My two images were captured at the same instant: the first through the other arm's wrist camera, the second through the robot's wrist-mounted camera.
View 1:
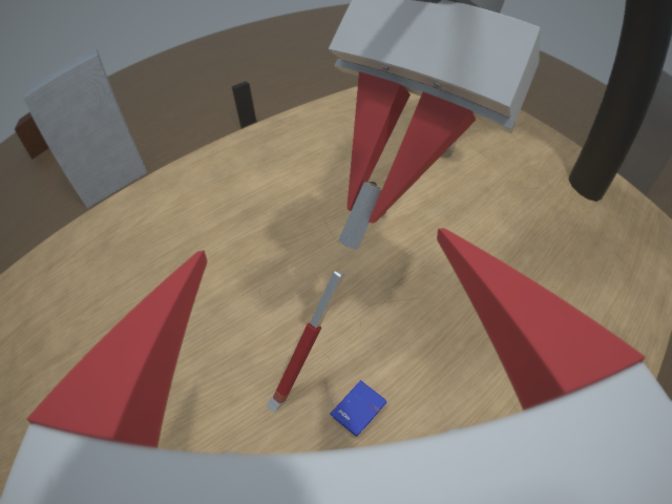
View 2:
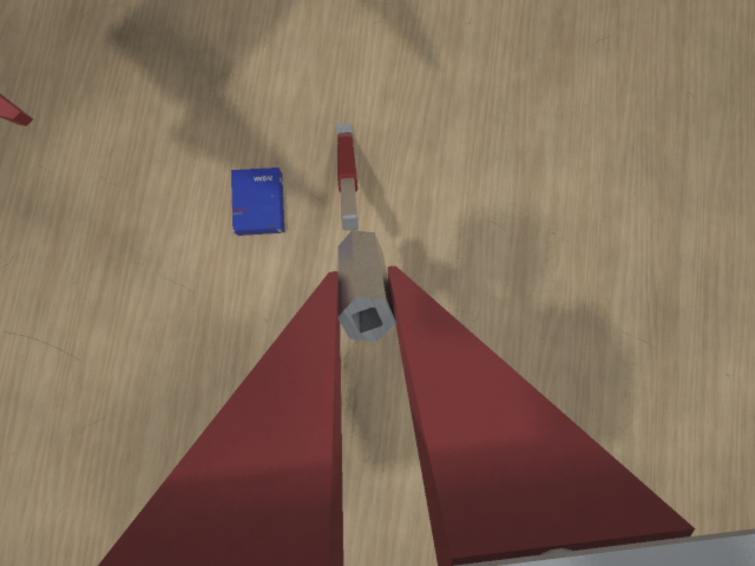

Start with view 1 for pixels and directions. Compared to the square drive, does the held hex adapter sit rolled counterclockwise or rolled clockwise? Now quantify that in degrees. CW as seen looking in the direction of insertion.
17° counterclockwise

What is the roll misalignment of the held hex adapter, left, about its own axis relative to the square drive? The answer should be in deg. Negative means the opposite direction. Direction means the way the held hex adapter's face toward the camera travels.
-17

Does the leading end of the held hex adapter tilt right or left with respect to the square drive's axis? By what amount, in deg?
0°

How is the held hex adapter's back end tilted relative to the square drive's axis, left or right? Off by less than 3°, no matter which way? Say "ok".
ok
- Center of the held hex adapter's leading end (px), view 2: (360, 248)
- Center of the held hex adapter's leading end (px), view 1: (348, 244)
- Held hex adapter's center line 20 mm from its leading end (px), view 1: (361, 217)

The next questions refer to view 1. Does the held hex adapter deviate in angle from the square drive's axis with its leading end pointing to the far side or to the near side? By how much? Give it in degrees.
1° to the far side

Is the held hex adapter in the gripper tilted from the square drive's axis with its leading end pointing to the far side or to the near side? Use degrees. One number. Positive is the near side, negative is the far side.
-1
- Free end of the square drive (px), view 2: (350, 223)
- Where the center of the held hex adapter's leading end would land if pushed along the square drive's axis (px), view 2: (358, 224)
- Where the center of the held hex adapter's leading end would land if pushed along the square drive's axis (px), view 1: (336, 270)

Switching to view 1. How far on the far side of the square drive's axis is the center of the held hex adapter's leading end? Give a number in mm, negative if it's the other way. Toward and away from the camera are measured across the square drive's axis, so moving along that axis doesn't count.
1.9
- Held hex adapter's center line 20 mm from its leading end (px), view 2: (363, 278)

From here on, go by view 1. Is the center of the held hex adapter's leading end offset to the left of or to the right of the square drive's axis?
Left
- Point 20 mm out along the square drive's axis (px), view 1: (352, 246)
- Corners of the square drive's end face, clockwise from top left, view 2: (342, 218), (356, 216), (357, 229), (343, 230)
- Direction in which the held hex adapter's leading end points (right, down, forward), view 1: [-0.39, 0.86, 0.33]
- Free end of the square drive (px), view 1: (339, 272)
